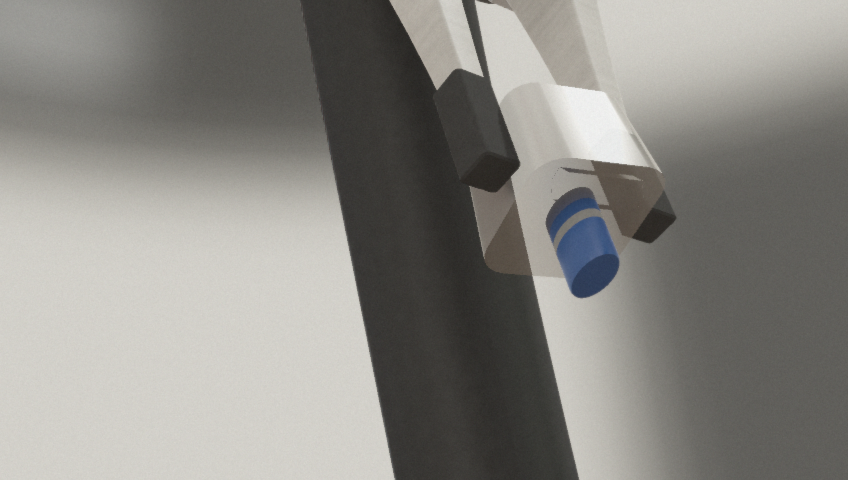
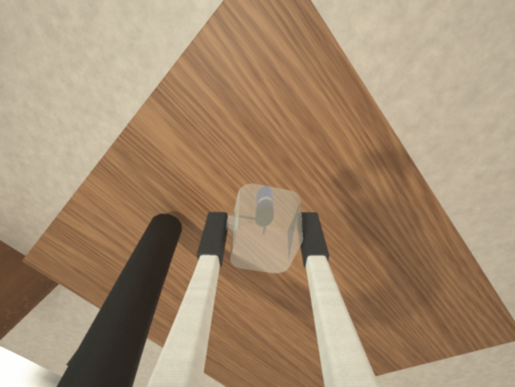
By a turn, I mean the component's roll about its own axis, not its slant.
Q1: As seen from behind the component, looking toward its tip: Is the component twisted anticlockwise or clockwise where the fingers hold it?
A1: clockwise
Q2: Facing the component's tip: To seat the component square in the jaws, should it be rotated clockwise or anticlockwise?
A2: clockwise
